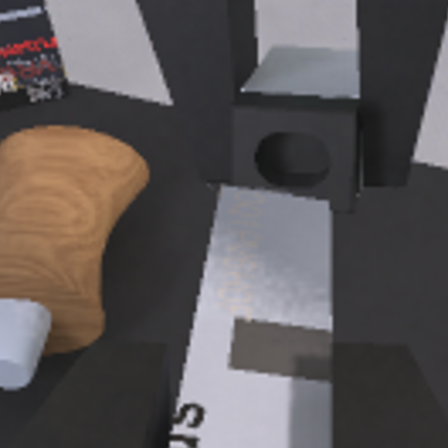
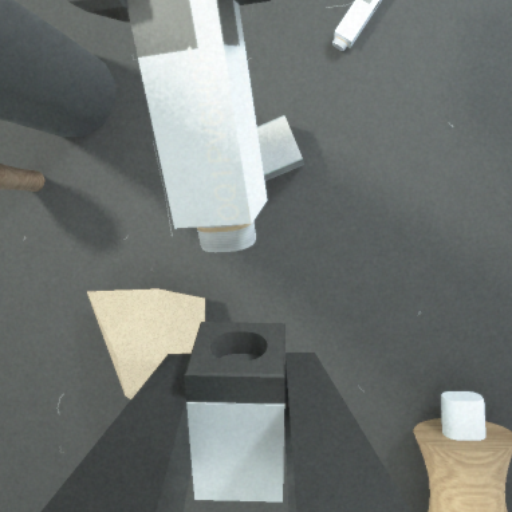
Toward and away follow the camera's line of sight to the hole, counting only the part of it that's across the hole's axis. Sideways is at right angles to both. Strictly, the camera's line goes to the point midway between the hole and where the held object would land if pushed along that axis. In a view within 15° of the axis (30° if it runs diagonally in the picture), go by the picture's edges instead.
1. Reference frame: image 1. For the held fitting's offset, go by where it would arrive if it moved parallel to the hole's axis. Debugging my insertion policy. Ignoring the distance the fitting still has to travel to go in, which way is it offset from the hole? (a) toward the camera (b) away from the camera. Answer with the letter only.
a

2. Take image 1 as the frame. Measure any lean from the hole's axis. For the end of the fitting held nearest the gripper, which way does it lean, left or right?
right

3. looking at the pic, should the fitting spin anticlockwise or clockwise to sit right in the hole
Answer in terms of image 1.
anticlockwise

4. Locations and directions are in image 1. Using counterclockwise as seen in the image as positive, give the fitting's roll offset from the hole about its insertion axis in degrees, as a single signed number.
-9

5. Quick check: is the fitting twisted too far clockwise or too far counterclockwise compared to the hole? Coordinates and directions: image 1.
clockwise
